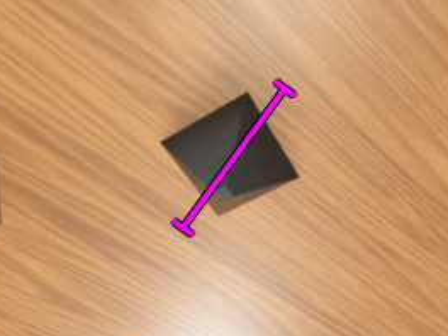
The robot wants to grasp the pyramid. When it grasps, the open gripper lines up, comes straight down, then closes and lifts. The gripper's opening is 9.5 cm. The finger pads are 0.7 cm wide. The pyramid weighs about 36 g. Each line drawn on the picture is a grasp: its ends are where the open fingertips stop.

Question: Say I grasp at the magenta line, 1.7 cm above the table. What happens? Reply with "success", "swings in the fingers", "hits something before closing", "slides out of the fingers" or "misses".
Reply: slides out of the fingers
